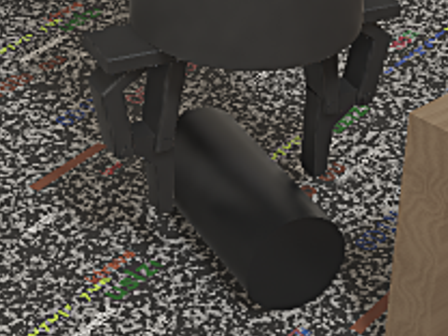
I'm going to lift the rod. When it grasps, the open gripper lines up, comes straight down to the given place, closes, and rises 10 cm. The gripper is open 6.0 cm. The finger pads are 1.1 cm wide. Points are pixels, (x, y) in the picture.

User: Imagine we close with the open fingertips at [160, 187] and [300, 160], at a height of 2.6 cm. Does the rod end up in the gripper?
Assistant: Yes.
